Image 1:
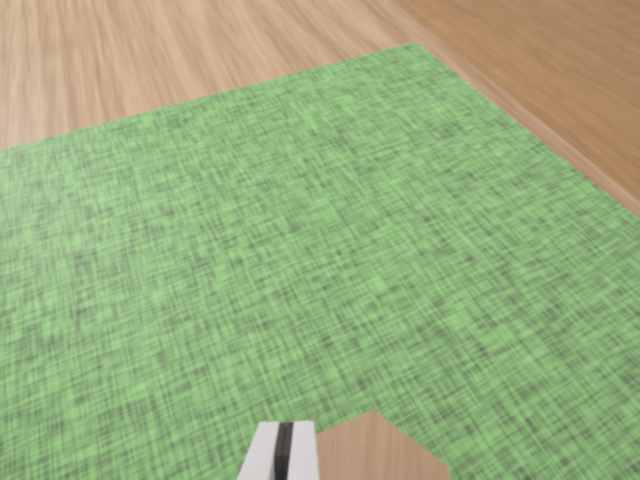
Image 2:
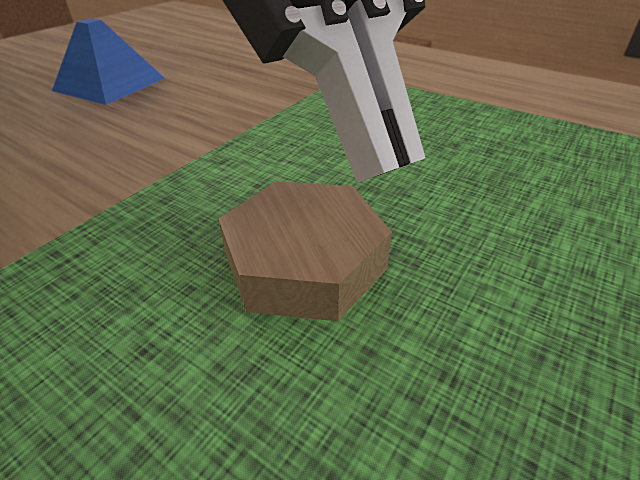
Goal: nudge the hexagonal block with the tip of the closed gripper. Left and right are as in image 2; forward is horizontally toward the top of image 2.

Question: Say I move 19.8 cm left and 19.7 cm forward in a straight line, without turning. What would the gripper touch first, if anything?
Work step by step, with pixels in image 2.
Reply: Path of the gripper's tip: (390, 171) to (66, 24)
Height above the table: 4.0 cm to 4.0 cm
After 24.4 cm, a finger hits the pyramid at (87, 23).
Answer: The pyramid
